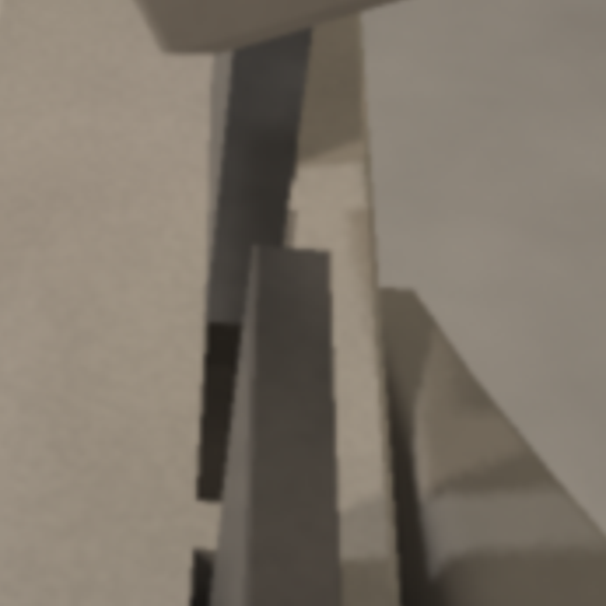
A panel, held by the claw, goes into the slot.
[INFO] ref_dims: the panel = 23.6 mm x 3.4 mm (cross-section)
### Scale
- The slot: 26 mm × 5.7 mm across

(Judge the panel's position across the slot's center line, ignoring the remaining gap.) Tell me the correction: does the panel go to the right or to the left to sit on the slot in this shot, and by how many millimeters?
To the right, 1.8 millimeters

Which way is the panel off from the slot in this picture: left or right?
left

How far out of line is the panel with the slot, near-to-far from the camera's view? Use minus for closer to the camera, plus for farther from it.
-0.9 mm

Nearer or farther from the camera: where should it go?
farther

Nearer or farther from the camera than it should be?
nearer

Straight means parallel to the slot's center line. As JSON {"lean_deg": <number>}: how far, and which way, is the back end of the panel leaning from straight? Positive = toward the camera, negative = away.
{"lean_deg": -5}

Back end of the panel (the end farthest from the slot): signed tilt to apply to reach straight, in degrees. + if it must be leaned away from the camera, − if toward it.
-5°
